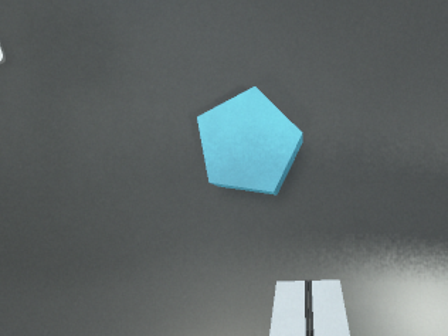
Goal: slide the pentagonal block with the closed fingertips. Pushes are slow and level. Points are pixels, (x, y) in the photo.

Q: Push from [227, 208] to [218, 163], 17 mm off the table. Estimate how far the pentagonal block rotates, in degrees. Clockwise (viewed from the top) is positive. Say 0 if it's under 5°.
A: 16
